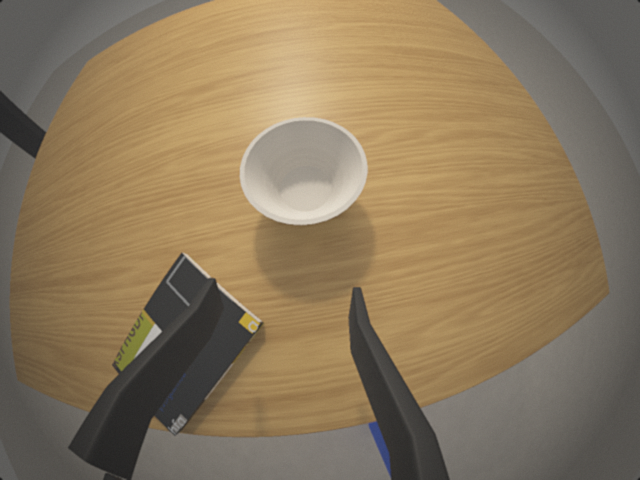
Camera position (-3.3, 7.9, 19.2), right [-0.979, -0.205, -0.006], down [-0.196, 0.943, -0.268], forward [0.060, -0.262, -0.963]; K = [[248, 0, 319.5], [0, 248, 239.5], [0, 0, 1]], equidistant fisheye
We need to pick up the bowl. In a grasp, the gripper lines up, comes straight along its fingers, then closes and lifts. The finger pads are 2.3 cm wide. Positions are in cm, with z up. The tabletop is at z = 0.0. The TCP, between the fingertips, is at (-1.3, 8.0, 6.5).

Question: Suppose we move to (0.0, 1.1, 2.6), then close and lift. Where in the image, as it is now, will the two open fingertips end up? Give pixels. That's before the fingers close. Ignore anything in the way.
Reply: (250, 203) and (342, 206)

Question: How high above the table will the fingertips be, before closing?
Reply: 2.6 cm

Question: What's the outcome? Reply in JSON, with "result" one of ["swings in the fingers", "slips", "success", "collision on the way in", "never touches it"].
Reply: {"result": "collision on the way in"}

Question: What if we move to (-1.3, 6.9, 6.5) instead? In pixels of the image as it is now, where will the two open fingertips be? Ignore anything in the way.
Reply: (224, 275) and (354, 283)

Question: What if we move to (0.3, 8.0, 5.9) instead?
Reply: (199, 287) and (318, 297)
